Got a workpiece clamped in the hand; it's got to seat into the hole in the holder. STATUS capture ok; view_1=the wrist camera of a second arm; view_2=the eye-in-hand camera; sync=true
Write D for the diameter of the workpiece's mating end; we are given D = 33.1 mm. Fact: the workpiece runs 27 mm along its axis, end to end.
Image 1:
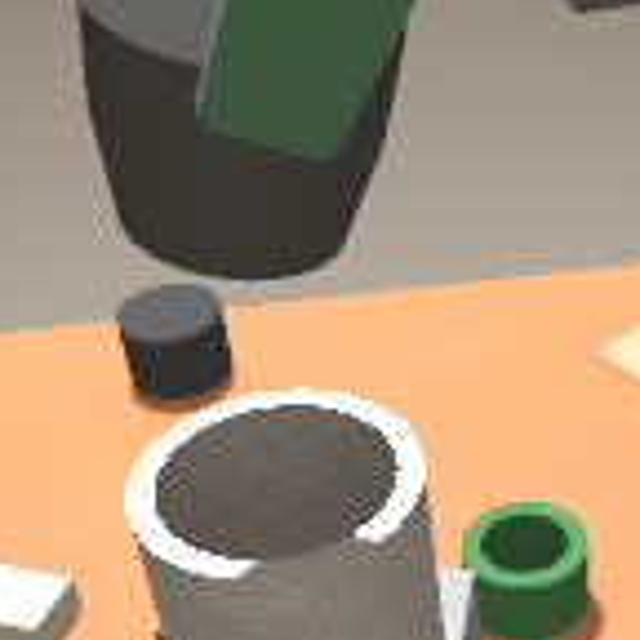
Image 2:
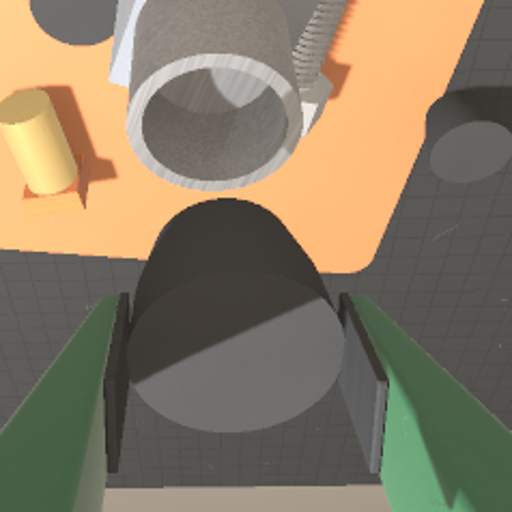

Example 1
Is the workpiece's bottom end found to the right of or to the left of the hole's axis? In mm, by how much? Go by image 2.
Right, 0.6 mm

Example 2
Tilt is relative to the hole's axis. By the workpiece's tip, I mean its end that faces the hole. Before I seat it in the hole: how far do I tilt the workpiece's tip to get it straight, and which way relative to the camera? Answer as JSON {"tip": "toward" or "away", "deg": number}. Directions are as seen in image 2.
{"tip": "toward", "deg": 12}

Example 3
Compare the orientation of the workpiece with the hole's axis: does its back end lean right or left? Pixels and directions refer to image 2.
Right
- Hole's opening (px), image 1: (276, 477)
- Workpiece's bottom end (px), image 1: (234, 219)
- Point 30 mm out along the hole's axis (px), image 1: (238, 291)
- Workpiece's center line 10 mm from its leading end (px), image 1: (238, 143)
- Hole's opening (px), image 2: (214, 128)
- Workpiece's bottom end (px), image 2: (222, 257)
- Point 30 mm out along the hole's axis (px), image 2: (218, 222)
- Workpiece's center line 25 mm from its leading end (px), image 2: (234, 349)
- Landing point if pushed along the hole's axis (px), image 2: (216, 123)
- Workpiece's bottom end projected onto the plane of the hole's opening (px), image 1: (285, 478)

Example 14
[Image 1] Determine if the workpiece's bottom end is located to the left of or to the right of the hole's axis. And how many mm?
Right, 1.2 mm

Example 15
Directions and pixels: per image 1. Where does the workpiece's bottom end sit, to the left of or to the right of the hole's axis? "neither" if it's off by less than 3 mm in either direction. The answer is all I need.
neither
